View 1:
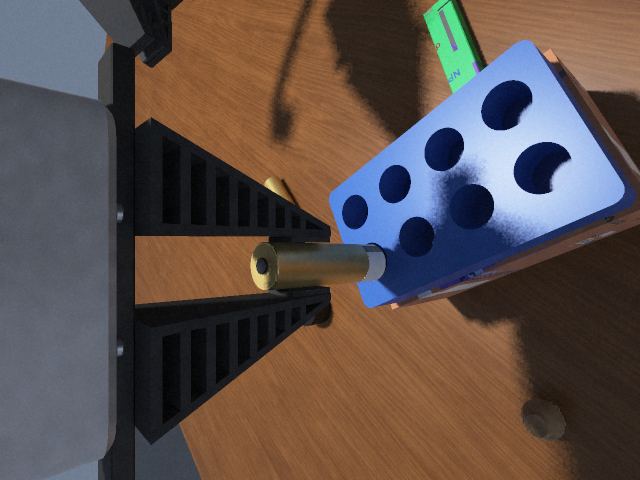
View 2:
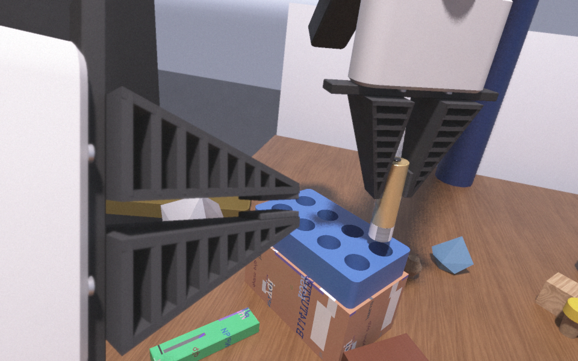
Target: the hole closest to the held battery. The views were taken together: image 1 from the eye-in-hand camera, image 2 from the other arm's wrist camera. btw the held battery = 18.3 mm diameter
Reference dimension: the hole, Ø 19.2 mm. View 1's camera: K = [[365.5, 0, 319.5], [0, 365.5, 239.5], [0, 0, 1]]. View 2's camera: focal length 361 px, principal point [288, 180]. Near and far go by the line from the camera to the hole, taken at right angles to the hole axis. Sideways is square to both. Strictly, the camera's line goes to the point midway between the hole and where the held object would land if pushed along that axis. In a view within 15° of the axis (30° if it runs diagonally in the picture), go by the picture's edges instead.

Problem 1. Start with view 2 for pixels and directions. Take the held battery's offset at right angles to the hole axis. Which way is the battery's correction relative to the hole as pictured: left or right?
Right

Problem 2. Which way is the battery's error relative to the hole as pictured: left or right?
Left

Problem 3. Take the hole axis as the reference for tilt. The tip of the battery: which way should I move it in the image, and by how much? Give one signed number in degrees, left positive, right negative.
2°

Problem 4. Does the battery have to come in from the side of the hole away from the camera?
Yes

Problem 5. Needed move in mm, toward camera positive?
5 mm

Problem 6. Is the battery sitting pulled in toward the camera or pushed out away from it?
Pushed out away from the camera, 5 mm.
